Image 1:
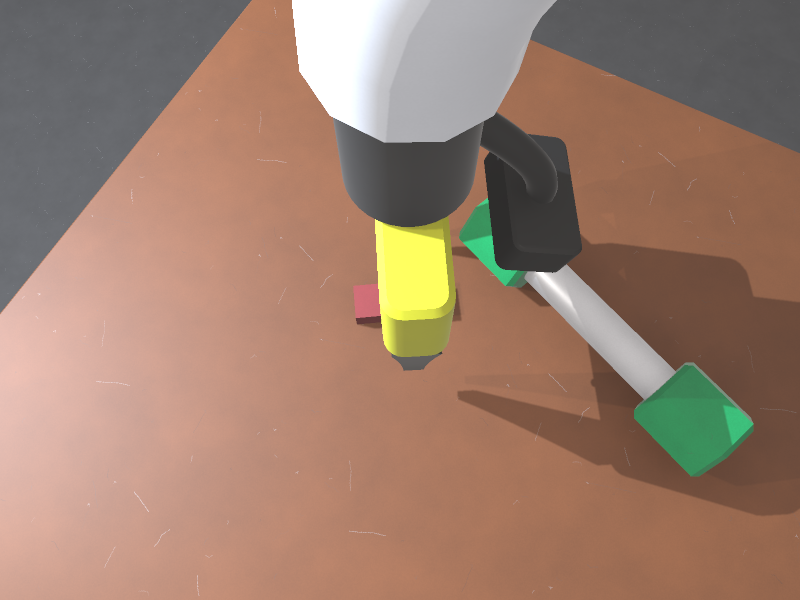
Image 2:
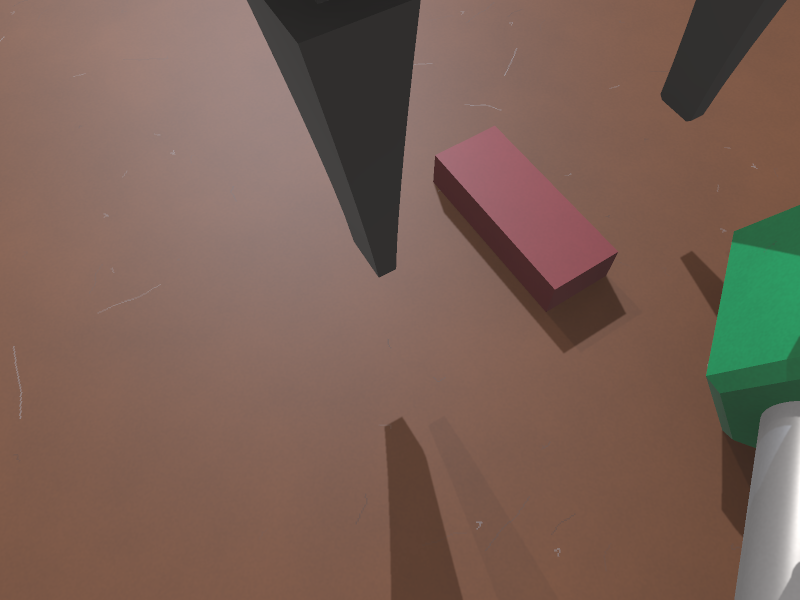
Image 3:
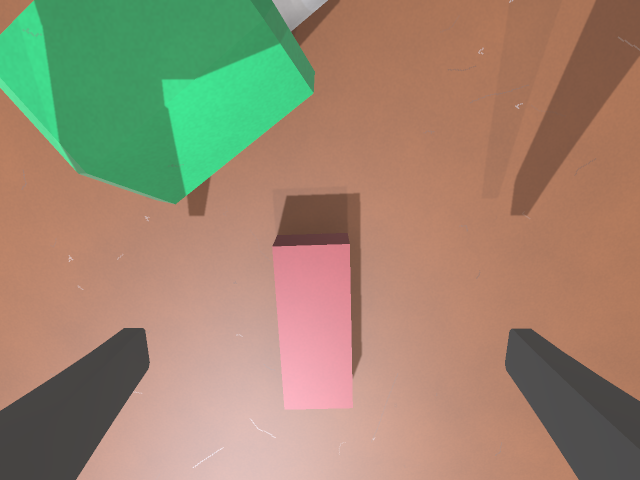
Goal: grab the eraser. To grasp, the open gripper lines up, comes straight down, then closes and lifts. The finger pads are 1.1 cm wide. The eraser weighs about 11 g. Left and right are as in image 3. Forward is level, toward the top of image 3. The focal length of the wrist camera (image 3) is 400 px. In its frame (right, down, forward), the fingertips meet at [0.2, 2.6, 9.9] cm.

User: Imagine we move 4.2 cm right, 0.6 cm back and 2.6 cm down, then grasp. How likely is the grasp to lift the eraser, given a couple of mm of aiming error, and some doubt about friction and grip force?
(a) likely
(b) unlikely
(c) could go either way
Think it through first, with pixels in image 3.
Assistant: Open fingertips: [318, 319] and [605, 319]
Their height above the table: 0.4 cm
Way in: a finger hits the eraser at [306, 343].
Answer: b

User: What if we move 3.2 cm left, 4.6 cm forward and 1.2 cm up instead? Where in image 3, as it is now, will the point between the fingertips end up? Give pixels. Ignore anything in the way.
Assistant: [154, 165]
